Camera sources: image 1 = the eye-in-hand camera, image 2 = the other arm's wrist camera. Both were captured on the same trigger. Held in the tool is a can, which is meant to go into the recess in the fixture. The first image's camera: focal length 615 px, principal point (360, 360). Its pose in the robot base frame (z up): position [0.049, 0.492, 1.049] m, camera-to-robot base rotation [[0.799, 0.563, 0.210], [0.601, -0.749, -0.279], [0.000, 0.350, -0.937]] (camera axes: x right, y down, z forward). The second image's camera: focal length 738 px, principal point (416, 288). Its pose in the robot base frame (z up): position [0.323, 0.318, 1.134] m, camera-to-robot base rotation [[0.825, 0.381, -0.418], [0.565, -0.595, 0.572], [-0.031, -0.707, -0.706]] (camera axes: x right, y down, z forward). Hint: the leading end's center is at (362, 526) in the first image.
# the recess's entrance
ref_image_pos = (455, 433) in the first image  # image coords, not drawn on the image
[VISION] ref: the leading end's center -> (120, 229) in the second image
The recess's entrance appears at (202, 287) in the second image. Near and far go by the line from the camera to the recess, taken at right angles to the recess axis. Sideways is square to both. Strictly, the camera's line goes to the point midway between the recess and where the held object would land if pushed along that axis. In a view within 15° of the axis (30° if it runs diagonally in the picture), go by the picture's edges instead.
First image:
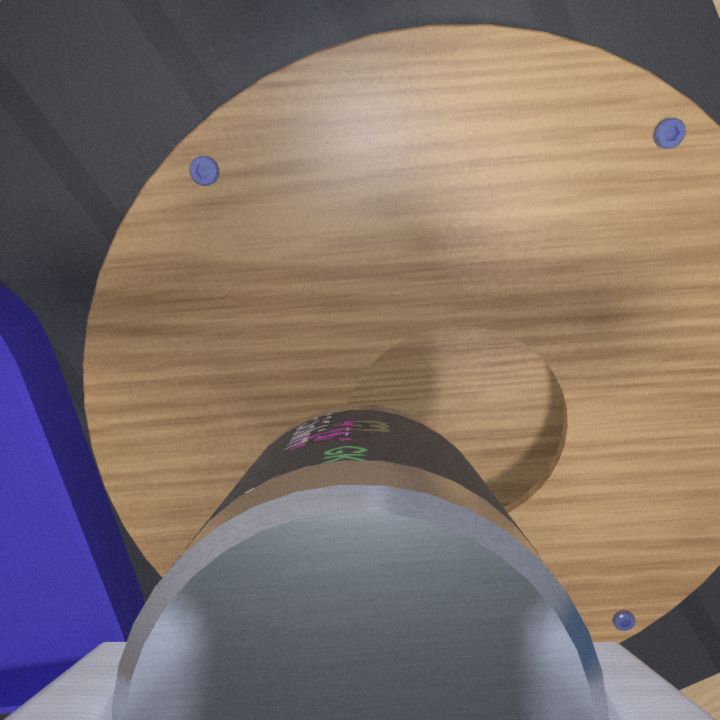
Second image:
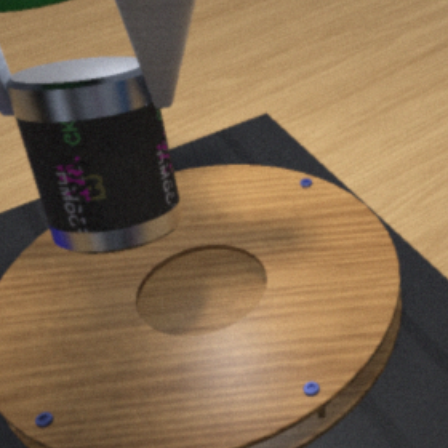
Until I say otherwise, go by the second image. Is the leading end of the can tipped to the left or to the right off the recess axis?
Left

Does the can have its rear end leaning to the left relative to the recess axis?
No

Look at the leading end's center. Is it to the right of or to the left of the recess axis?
Left

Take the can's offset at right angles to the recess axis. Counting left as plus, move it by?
-22.4 mm

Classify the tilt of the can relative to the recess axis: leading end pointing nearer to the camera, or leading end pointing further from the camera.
Nearer

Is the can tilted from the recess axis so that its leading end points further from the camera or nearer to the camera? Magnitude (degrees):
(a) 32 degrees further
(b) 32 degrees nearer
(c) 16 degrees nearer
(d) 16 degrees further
c
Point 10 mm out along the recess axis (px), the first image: (461, 452)
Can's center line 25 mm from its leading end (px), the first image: (361, 579)
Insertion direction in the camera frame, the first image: [0.00, -0.35, 0.94]
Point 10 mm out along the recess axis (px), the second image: (196, 271)
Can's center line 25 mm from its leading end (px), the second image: (105, 169)
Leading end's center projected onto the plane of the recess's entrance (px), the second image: (146, 293)
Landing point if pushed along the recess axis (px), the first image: (361, 440)

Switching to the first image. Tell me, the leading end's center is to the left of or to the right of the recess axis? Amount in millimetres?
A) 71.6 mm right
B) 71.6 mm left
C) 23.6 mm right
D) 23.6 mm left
D
